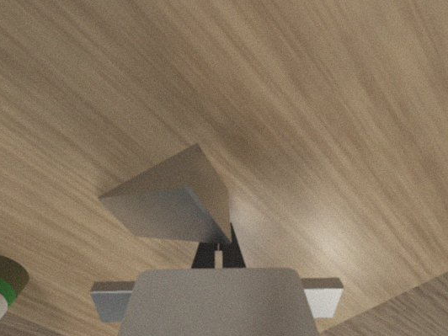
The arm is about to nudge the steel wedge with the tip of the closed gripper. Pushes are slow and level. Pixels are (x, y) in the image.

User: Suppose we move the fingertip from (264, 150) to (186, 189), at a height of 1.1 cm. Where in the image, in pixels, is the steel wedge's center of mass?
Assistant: (173, 200)

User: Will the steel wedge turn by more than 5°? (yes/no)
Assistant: no
